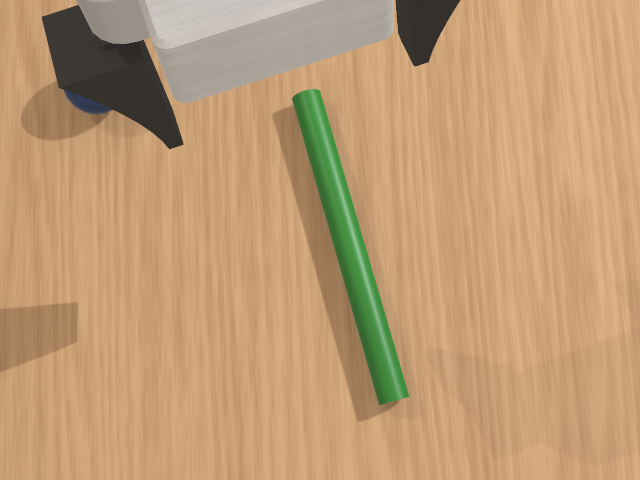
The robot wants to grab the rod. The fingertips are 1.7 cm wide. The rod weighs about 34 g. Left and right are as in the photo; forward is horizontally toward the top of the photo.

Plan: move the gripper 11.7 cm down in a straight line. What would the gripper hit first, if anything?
Nothing
